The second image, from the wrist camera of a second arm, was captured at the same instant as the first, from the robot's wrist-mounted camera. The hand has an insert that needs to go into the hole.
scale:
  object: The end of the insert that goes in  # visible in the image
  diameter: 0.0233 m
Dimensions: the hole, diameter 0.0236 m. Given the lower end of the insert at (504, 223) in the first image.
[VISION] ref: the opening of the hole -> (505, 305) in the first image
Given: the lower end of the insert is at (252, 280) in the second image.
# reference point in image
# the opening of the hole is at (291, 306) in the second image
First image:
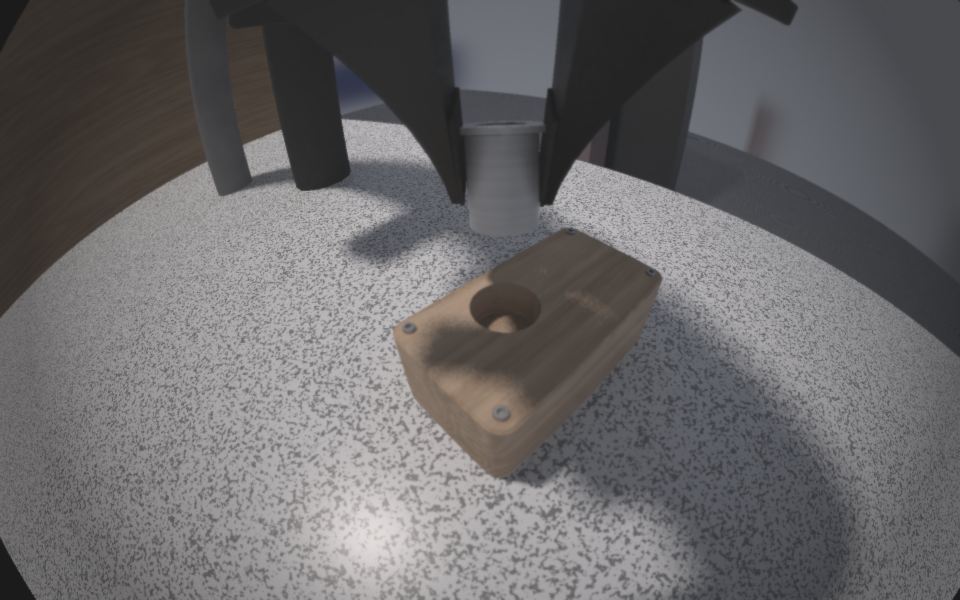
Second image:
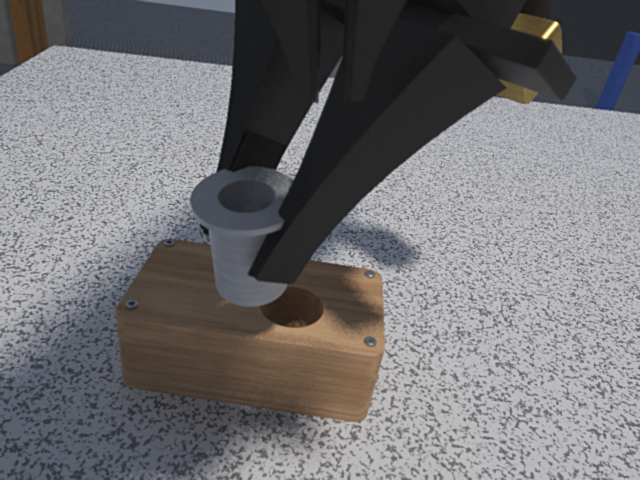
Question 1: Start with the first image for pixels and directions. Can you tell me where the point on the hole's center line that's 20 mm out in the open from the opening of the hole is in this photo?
(506, 255)
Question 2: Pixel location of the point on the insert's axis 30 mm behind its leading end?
(501, 134)
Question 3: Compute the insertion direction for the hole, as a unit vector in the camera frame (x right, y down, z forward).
[0.00, 0.75, 0.66]
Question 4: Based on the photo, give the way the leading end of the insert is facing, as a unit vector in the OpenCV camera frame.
[0.04, 0.85, 0.53]
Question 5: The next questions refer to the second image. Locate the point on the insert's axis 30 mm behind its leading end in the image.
(247, 205)
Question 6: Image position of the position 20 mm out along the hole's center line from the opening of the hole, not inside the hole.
(297, 261)
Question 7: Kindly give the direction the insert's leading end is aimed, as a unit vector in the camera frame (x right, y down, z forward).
[-0.04, 0.76, 0.65]
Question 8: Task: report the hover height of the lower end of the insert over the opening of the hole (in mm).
19.8 mm
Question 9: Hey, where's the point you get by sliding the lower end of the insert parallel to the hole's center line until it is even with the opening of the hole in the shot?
(248, 325)
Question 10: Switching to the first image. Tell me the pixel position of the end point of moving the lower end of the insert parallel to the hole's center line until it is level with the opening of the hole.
(503, 270)
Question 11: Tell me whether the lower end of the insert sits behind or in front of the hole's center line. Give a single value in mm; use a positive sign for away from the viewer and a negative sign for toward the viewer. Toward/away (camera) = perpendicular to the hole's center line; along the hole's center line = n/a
19.4
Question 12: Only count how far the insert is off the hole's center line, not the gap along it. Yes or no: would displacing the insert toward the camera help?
Yes
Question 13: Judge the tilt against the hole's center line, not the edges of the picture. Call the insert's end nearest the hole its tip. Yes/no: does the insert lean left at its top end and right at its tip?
yes
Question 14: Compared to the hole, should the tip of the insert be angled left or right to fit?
Left.
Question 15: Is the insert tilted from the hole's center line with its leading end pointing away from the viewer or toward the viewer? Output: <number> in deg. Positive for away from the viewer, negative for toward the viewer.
-9.0
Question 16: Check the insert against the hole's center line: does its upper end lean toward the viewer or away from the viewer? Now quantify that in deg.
away, 9.0°
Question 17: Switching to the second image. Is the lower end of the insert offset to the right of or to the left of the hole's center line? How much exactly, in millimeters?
left, 14.5 mm
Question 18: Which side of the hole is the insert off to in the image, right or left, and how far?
Left, 14.5 mm
